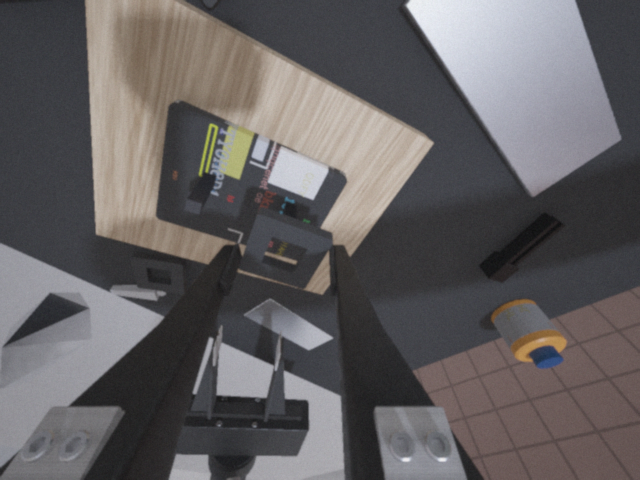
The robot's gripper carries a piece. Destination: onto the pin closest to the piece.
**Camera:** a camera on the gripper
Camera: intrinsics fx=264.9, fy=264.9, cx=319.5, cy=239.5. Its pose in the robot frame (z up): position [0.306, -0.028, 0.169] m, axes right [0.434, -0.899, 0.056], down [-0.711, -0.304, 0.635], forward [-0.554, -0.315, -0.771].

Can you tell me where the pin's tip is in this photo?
[287, 237]
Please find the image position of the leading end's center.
[285, 247]
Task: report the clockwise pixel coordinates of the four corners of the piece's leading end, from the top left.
[260, 205], [334, 232], [305, 280], [240, 260]
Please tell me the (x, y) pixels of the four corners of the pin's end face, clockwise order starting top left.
[284, 231], [296, 235], [291, 244], [279, 240]
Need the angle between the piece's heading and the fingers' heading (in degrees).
0
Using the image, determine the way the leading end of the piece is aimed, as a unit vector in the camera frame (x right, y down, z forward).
[0.00, -0.61, 0.79]
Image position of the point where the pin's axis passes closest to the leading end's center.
[287, 244]
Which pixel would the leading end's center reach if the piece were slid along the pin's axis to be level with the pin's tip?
[285, 240]
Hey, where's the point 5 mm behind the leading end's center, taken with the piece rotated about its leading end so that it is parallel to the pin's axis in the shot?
[284, 253]
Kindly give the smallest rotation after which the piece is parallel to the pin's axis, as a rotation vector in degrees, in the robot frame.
[4, 0, 0]
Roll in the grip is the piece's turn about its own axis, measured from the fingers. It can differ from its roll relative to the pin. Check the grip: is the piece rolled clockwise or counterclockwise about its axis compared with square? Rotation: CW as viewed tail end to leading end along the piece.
Clockwise
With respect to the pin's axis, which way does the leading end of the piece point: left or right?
Right
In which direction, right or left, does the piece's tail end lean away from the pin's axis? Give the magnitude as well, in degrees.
3 degrees left
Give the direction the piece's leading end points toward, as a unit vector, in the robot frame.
[0.00, -0.06, -1.00]
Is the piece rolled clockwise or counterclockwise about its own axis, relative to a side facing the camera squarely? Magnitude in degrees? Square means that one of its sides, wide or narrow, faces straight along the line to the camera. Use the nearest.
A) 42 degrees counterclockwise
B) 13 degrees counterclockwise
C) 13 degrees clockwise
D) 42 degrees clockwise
C
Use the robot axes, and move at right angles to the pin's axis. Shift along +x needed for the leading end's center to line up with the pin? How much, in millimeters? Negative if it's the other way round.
2
